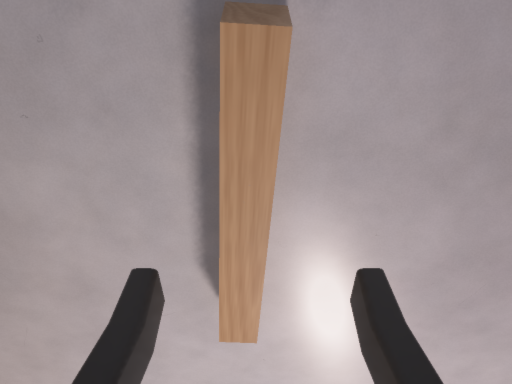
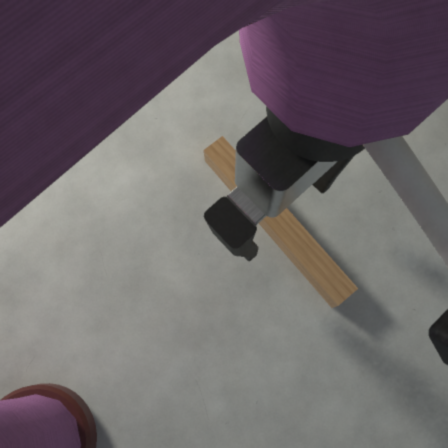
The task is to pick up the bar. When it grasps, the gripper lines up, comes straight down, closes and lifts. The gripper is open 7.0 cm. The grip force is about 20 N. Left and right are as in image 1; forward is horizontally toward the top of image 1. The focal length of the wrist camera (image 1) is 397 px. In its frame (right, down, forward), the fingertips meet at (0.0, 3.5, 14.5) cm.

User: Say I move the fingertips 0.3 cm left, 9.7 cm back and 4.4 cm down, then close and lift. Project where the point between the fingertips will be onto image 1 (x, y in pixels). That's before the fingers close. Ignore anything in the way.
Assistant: (252, 329)

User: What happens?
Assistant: It's held firmly, and lifts cleanly.

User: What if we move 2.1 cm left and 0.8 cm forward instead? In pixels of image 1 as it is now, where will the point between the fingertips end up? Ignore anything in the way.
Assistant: (198, 271)

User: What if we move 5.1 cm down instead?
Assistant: (257, 198)
